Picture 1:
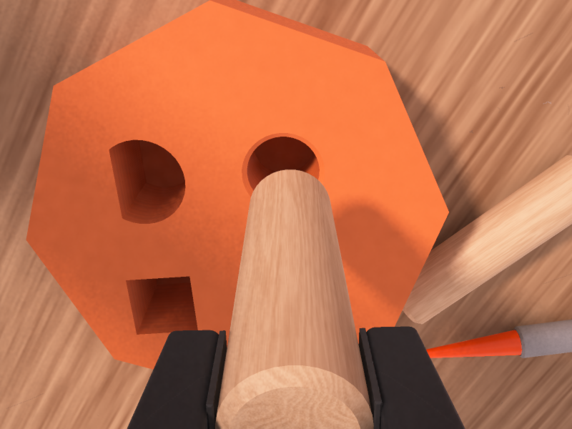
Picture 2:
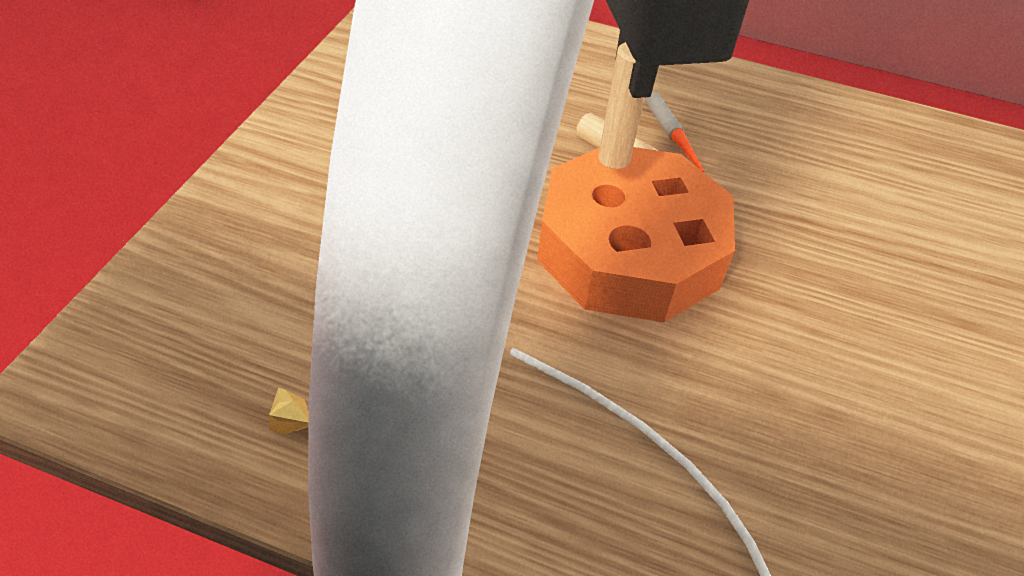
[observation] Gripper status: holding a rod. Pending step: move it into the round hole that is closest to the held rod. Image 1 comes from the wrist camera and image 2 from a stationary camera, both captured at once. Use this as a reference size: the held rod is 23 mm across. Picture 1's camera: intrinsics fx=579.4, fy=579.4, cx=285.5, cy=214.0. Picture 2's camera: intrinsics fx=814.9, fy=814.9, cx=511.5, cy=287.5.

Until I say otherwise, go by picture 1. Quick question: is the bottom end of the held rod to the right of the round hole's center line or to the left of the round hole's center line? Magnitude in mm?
right, 2.1 mm

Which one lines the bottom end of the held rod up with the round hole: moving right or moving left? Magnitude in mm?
left, 2.1 mm

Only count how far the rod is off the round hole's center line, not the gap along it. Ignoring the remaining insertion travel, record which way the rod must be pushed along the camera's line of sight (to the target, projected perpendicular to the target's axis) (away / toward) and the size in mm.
Away, 0.7 mm

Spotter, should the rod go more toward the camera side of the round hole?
No
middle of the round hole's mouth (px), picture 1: (283, 173)
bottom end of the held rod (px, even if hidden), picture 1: (290, 205)
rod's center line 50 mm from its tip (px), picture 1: (291, 295)
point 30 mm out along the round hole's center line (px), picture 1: (282, 206)
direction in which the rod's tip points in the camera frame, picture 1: [0.00, -0.38, 0.92]
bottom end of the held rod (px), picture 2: (614, 160)
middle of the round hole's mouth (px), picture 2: (609, 194)
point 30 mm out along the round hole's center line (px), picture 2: (615, 163)
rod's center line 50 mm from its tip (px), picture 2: (625, 102)
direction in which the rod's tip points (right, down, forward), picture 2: [-0.06, 0.65, 0.76]
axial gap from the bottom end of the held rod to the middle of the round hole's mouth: 31.0 mm
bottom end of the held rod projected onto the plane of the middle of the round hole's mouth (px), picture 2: (607, 192)
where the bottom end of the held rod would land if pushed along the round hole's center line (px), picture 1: (289, 171)
